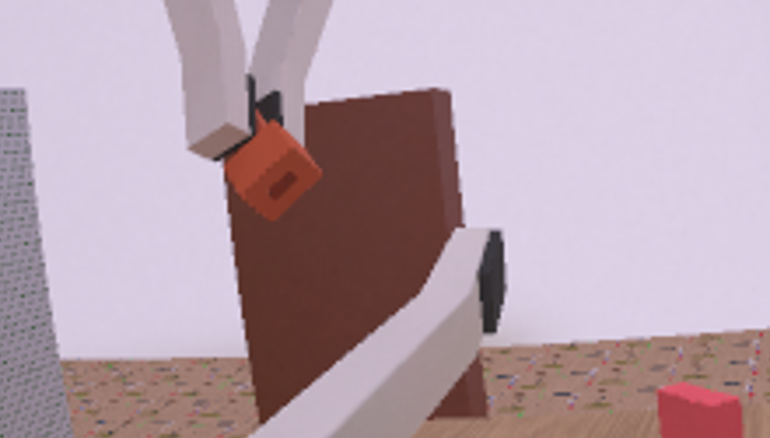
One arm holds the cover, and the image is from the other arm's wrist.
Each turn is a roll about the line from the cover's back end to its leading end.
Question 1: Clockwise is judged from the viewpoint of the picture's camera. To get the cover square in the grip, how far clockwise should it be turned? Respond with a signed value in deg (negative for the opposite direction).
-10

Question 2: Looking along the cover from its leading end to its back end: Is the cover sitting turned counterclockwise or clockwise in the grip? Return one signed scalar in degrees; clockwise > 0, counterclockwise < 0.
10

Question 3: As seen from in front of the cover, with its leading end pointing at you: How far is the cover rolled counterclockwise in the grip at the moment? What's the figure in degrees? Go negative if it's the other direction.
-10
